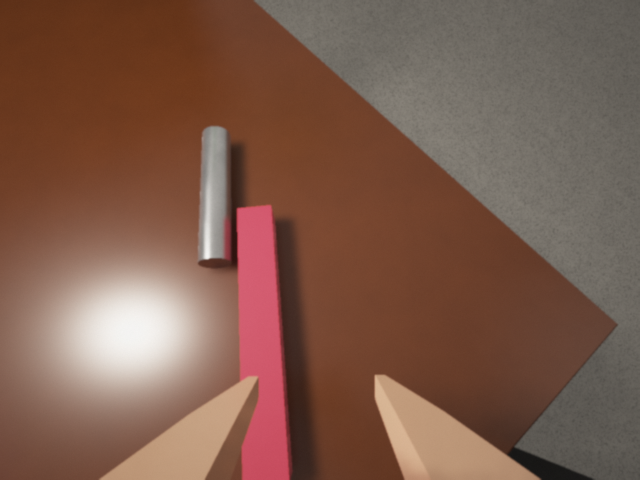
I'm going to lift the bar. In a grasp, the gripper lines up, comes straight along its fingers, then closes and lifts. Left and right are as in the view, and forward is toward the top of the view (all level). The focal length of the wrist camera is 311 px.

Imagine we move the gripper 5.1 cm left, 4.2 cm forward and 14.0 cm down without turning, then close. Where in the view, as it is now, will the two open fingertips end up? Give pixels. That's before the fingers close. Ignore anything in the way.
[233, 330] and [293, 329]

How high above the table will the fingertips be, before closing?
0.6 cm

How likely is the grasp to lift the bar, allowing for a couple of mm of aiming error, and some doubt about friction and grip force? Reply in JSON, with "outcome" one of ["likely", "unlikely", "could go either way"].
{"outcome": "likely"}

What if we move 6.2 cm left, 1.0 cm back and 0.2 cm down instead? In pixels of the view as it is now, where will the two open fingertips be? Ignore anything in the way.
[128, 410] and [247, 409]

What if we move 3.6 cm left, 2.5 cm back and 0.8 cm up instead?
[168, 451] and [299, 449]

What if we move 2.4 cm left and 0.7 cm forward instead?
[210, 371] and [325, 370]

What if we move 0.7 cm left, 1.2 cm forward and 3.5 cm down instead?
[257, 363] and [351, 362]

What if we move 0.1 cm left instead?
[257, 387] and [373, 386]

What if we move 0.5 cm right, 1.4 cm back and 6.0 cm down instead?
[280, 405] and [368, 404]

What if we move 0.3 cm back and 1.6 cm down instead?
[263, 390] and [369, 389]
